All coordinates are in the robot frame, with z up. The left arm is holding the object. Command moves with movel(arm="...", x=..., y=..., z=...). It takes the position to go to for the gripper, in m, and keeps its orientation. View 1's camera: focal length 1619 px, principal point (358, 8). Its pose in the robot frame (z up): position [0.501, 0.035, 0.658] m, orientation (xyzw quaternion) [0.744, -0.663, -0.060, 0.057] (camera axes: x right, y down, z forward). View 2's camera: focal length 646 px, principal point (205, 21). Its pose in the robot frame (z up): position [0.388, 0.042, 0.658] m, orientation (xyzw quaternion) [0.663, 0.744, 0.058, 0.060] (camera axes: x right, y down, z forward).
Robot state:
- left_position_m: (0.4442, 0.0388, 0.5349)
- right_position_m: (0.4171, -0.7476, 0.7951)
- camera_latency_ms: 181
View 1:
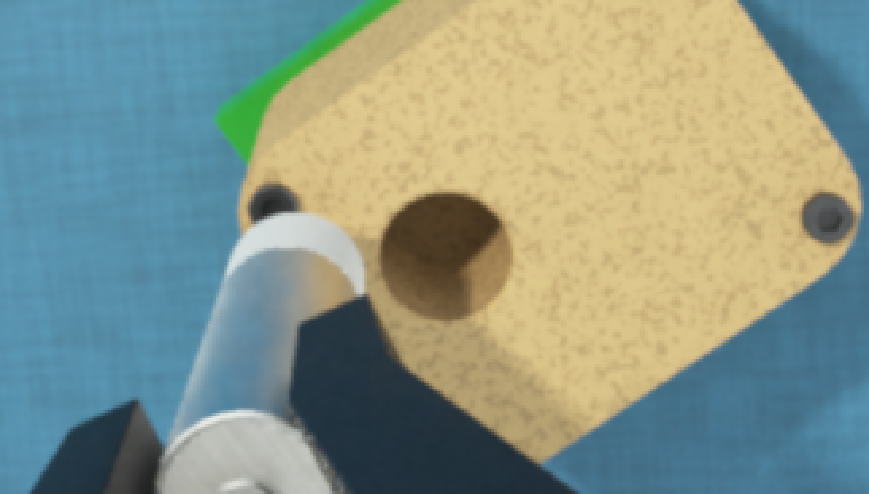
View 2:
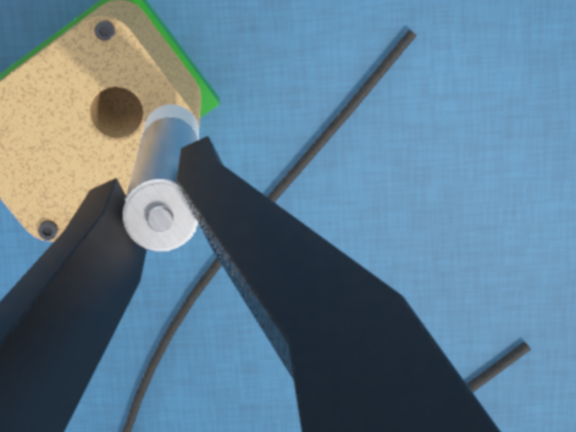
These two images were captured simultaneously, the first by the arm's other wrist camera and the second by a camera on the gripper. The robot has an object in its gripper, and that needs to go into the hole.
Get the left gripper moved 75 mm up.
movel(arm="left", x=0.4442, y=0.0388, z=0.6099)
